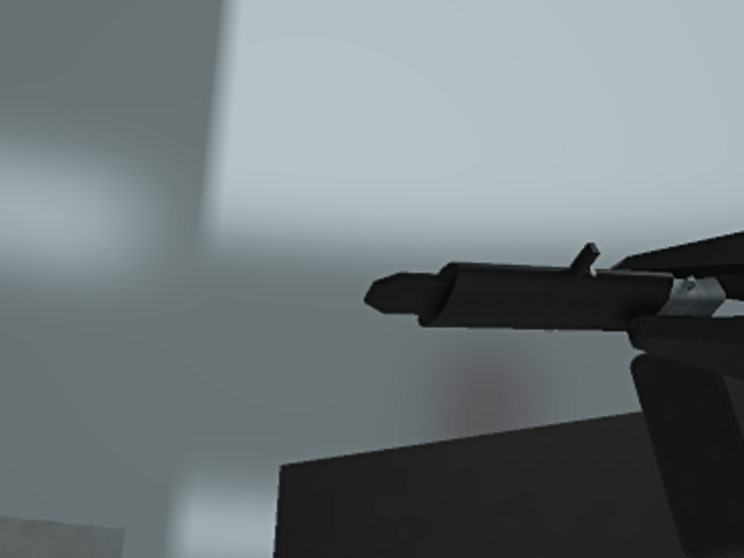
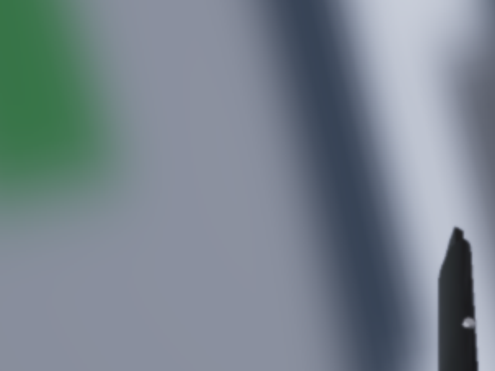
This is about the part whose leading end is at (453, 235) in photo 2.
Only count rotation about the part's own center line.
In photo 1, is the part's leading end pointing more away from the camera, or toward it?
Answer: Toward
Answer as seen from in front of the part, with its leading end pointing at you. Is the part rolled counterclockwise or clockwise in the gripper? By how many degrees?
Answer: 16.5° counterclockwise
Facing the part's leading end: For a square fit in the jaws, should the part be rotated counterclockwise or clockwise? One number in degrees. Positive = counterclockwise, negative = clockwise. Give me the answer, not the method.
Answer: -16.5
